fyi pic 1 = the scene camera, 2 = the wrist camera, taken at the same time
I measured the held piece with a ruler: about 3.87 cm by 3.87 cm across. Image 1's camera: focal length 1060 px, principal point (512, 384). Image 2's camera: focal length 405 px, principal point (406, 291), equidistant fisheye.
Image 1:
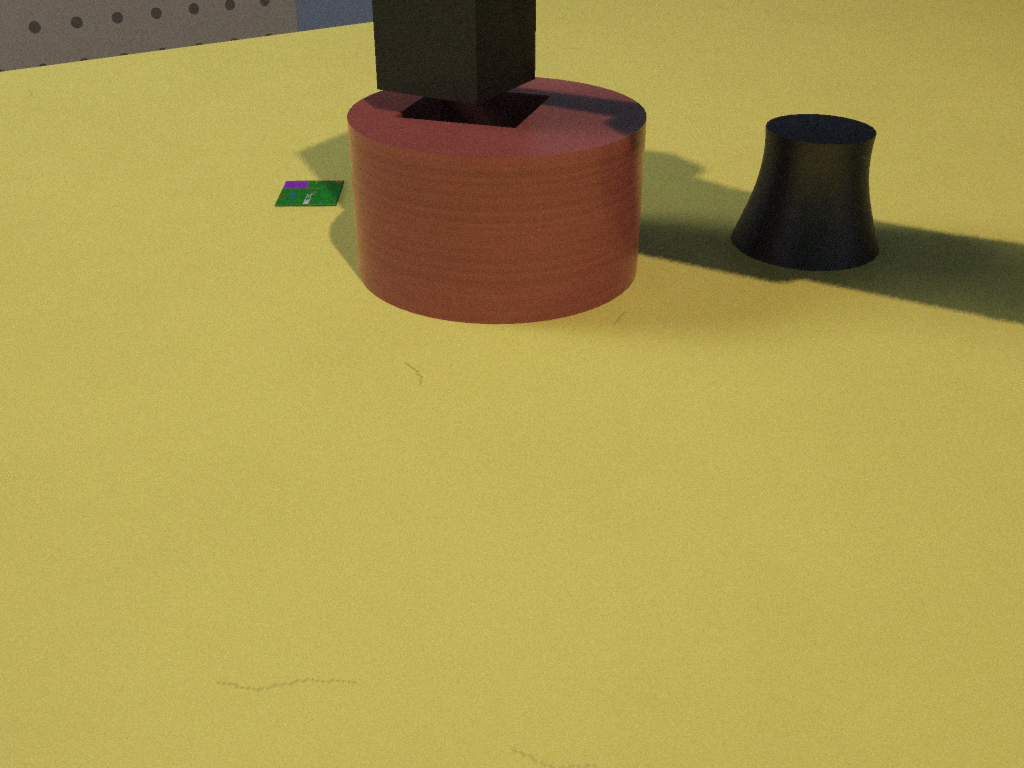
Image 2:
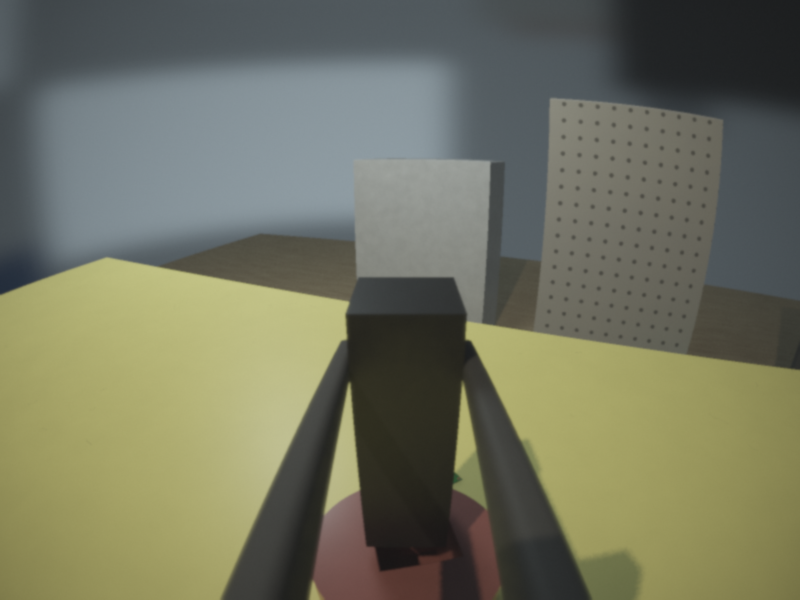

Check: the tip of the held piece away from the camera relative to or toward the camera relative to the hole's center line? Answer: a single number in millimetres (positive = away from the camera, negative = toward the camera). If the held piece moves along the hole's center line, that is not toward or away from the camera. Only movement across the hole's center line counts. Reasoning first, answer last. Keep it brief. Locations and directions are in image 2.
Image 2: tip at (406, 518), hole at (412, 533)
Image 1: tip at (457, 84), hole at (474, 105)
Let g be the gap along the axis, d the offset away from image 2's camera, and s the offset to the right in image 2
s ≈ -3.5 mm
In image 2 it looks 8.1 mm out along the axis: 0.59 g + 0.81 d + 0.01 s = 8.1
In image 1 it looks 7.2 mm out along the axis: 0.97 g + 0.14 d + 0.22 s = 7.2
Solving: g = 7.6 mm, d = 4.5 mm
Answer: +4.5
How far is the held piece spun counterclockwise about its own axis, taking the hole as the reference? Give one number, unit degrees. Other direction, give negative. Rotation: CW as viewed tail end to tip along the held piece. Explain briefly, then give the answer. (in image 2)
Across its tip, its midline runs from (368, 517) to (443, 517)
Matched to the hole, that would run from (369, 523) to (442, 511)
So it's rolled about 12° clockwise
Answer: -12
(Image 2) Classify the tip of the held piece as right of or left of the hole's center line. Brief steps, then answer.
Tip at (406, 518), hole at (412, 533)
Gap along the axis ≈ 7.6 mm
Pushed straight in, it lands at (406, 526)
Its miss has a component of 6.8 px left
Scale that way ≈ 1.91 px/mm
Offset = 6.8 / 1.91 = 3.6 mm
Answer: Left
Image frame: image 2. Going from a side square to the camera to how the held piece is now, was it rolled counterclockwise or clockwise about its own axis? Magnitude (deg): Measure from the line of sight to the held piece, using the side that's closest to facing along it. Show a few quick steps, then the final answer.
Across its tip, its midline runs from (368, 517) to (443, 517)
Square to the camera, that would run from (368, 517) to (443, 517)
So it's rolled about 0°
Answer: 0°
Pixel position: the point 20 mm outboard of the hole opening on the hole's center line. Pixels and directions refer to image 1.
(474, 45)
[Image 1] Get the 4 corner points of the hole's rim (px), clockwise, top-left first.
(395, 116), (440, 86), (549, 95), (514, 127)
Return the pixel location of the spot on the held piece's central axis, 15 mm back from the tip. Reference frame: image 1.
(456, 38)
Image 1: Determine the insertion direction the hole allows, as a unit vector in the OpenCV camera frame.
[0.00, 0.87, 0.49]
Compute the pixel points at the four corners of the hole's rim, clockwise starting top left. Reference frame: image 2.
(368, 510), (440, 499), (462, 555), (380, 570)
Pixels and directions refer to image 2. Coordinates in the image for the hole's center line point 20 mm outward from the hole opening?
(413, 510)
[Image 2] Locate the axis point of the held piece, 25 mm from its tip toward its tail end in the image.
(406, 486)
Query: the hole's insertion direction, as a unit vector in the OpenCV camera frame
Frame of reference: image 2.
[0.00, 0.94, 0.33]
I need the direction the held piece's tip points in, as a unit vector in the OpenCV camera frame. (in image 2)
[0.00, 0.94, 0.33]
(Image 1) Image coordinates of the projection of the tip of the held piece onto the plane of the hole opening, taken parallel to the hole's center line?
(458, 106)
